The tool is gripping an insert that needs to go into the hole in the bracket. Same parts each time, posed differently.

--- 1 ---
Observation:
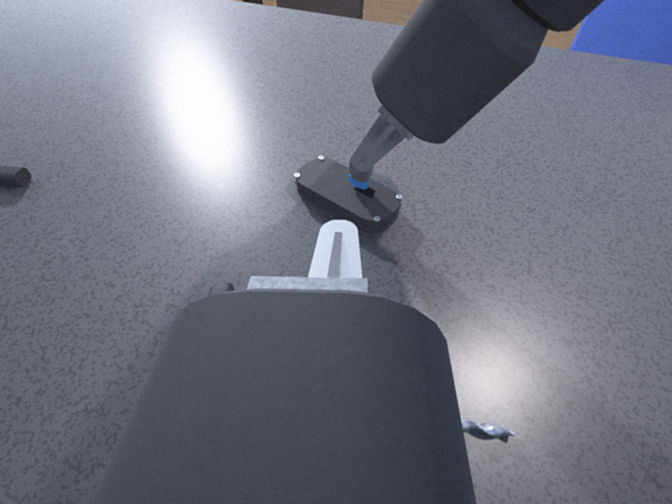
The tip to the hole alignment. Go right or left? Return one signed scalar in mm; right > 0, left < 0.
4.9
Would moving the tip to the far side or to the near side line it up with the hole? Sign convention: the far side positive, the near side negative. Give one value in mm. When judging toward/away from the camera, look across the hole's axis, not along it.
-3.2
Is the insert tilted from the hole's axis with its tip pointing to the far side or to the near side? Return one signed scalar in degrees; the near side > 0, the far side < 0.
0
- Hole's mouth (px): (366, 190)
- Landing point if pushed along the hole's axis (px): (359, 187)

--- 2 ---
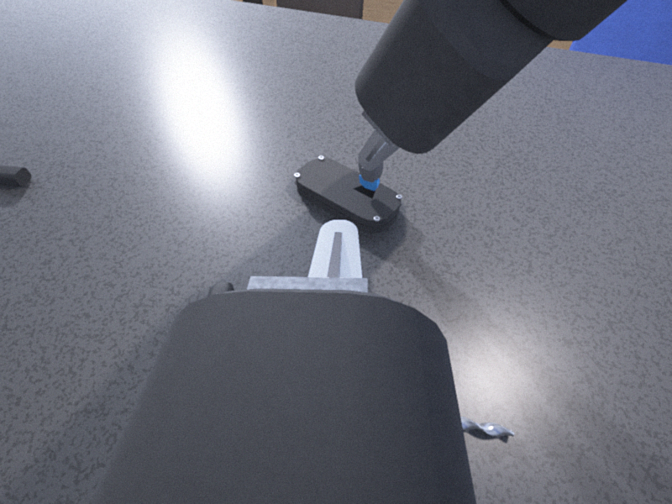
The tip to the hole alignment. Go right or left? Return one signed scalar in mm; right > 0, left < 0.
-3.6
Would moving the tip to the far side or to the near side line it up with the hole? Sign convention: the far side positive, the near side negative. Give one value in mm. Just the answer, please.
2.6
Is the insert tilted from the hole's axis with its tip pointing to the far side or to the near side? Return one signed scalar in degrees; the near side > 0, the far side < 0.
10
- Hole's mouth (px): (366, 190)
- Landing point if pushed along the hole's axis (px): (370, 193)

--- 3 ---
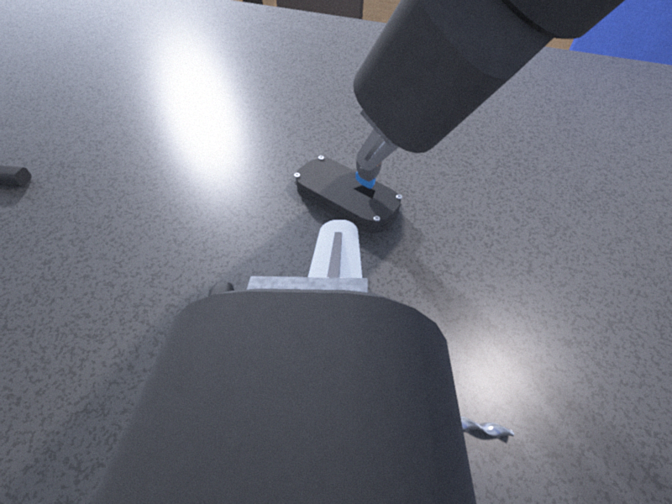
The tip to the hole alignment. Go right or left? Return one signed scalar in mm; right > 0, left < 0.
0.0
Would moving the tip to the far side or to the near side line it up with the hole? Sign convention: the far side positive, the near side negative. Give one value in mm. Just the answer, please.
0.0
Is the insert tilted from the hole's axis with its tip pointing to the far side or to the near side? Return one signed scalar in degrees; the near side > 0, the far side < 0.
0
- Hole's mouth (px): (366, 190)
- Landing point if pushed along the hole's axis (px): (366, 190)

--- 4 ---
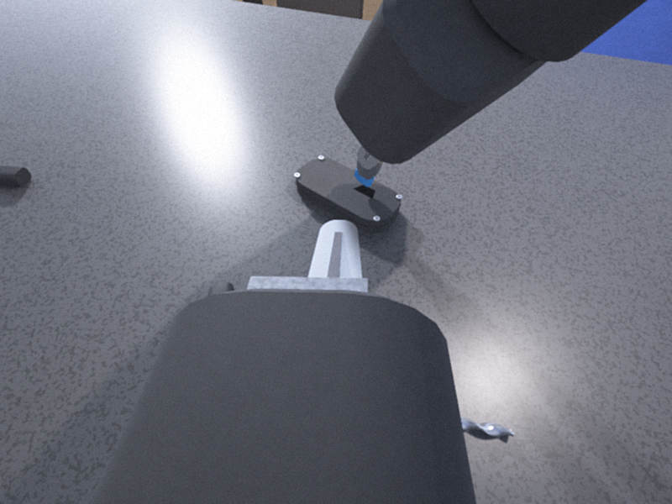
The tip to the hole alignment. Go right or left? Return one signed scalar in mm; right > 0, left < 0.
1.9
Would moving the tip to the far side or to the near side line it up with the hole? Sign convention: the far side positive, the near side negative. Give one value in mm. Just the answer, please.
-1.4
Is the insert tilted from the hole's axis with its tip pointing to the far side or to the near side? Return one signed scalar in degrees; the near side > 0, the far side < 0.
1
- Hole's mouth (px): (366, 190)
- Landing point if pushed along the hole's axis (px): (363, 189)

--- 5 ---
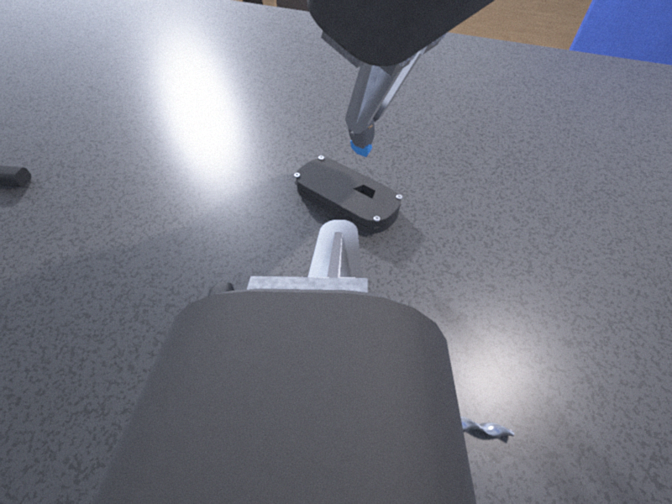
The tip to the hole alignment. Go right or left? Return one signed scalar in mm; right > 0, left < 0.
4.4
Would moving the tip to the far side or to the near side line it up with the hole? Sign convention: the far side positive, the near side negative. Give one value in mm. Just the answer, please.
-2.9
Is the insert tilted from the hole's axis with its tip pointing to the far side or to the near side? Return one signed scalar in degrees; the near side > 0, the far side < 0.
4
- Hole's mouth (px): (366, 190)
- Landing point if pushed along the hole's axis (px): (360, 187)

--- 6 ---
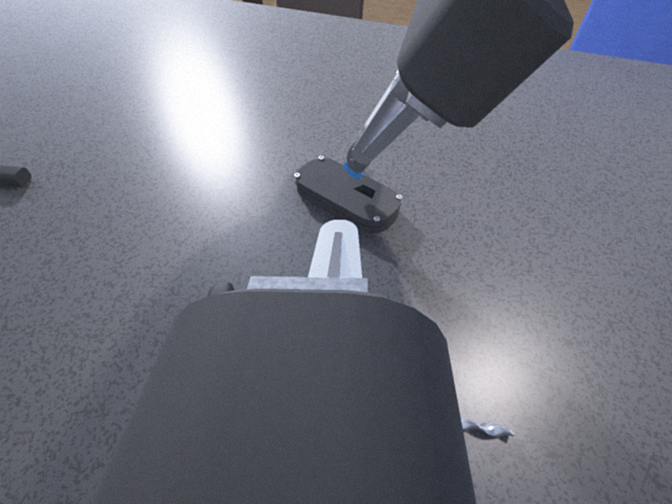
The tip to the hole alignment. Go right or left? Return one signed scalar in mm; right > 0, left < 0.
10.4
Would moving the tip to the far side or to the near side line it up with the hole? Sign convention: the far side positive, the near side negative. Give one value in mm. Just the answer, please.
-4.2
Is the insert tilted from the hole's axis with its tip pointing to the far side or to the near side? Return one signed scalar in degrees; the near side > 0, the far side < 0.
-7
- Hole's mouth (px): (366, 190)
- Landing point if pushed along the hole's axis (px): (352, 186)
